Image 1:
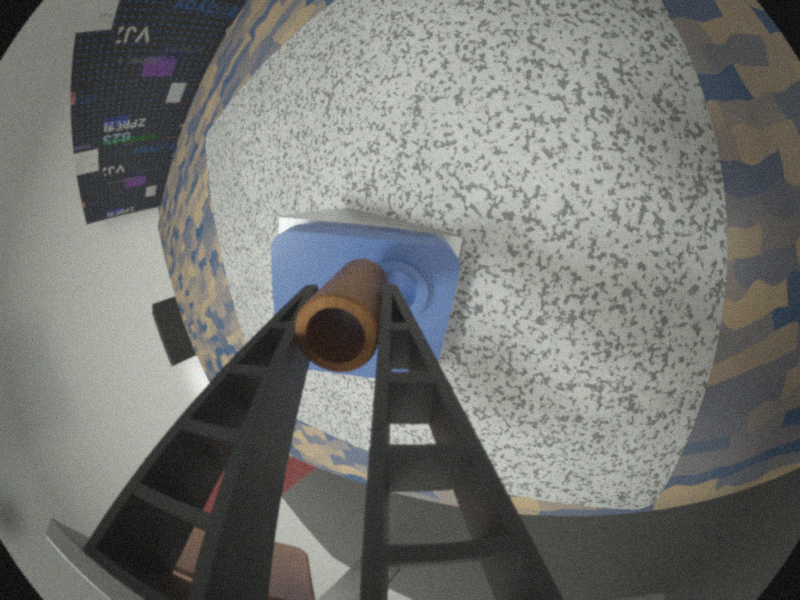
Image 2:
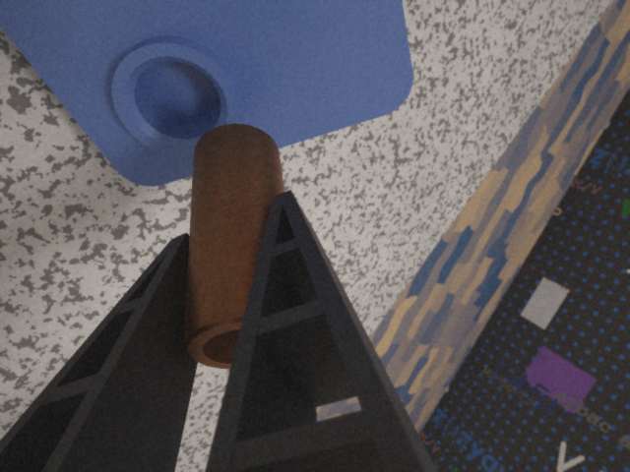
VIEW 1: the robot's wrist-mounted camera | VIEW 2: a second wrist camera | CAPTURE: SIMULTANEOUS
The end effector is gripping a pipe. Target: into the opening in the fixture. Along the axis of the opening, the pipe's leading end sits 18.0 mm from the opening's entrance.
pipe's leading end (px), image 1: (362, 284)
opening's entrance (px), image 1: (392, 294)
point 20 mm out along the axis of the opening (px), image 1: (392, 313)
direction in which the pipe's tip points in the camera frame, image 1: [0.01, -0.30, 0.95]
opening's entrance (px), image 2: (177, 106)
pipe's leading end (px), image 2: (237, 158)
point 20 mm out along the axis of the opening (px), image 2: (165, 144)
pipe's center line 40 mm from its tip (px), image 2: (242, 284)
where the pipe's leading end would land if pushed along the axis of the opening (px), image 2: (240, 124)
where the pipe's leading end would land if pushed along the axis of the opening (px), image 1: (366, 270)
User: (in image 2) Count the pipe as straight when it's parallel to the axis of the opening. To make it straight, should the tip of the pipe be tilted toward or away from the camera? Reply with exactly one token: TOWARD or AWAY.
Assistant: AWAY
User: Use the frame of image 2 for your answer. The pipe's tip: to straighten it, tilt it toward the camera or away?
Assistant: Away, by 6°.
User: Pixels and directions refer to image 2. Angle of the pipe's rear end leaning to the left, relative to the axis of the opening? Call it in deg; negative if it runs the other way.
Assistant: -6
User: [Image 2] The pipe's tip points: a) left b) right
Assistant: a
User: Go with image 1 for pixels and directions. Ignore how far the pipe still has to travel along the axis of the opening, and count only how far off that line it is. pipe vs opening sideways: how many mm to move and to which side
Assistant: 15.1 mm, right
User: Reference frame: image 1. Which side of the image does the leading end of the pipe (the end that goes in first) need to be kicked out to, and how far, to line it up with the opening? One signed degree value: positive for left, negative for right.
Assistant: 2°
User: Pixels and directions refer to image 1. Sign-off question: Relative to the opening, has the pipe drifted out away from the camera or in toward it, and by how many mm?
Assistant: In toward the camera, 10.7 mm
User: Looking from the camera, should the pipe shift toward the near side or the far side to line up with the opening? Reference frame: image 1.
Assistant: Far side
